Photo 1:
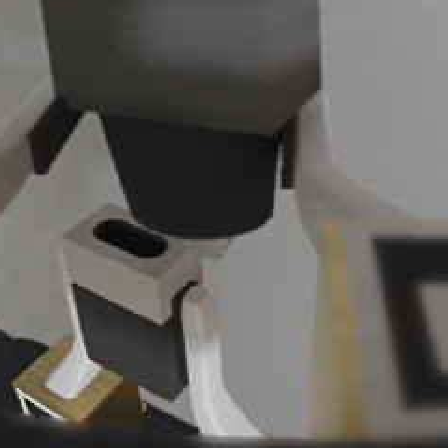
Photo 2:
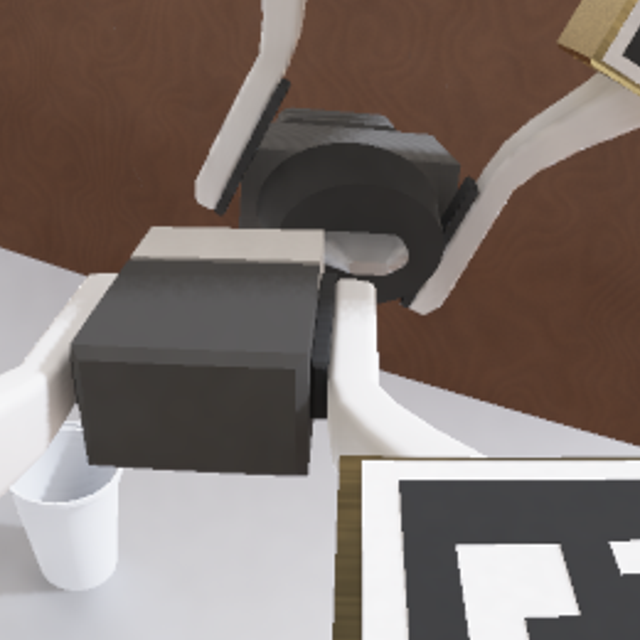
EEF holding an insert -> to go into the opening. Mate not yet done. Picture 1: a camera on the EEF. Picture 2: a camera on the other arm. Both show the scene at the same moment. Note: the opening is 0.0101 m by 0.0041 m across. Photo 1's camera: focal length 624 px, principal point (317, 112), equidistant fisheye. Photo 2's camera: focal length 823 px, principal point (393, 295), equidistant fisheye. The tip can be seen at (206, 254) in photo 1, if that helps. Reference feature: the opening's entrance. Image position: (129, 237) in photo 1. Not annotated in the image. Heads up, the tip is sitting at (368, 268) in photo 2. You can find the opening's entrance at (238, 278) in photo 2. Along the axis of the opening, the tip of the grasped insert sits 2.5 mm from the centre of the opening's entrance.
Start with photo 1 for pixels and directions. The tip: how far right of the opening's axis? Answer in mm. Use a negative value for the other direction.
+9.1

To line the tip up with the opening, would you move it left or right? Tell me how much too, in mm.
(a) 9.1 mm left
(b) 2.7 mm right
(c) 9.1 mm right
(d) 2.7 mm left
a

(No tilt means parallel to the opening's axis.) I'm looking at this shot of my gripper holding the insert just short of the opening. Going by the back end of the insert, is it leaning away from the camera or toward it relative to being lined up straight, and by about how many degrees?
Away from the camera, 5°

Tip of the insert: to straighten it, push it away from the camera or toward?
Away

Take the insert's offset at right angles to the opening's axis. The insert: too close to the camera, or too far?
Too close

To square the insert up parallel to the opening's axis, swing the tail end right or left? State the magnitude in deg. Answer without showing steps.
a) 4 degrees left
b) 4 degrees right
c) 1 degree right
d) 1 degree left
b

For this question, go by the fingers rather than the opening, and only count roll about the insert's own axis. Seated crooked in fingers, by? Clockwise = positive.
+22°

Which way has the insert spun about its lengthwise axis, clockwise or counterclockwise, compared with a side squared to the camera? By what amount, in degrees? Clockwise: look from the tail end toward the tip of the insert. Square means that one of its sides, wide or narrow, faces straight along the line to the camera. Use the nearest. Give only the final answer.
Clockwise, 33 degrees

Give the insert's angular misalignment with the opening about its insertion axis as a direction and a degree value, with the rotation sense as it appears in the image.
anticlockwise 4 deg

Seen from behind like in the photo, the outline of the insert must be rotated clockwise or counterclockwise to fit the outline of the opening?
clockwise
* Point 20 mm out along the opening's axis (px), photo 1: (116, 92)
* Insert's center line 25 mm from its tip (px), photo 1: (181, 43)
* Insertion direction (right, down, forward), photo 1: [-0.07, 0.90, 0.42]
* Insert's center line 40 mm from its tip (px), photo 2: (333, 167)
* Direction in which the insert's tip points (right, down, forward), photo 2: [0.15, 0.38, -0.91]
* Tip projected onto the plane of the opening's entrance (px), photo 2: (368, 278)
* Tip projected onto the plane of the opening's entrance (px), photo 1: (206, 271)

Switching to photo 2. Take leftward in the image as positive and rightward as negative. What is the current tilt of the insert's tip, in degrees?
-6°

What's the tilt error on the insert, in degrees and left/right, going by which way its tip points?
6° right
